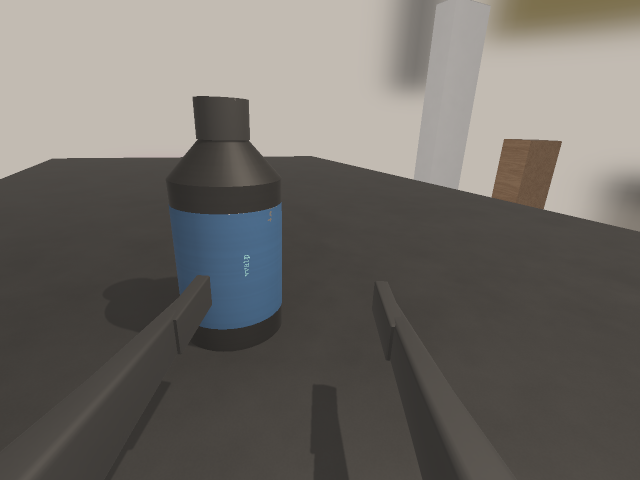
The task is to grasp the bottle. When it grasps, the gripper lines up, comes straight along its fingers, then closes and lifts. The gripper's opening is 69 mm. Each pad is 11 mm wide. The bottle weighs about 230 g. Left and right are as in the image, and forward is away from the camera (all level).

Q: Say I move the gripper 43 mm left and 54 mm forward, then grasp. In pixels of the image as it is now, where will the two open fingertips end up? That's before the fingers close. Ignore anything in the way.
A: (166, 242) and (284, 246)

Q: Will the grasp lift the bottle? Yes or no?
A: Yes
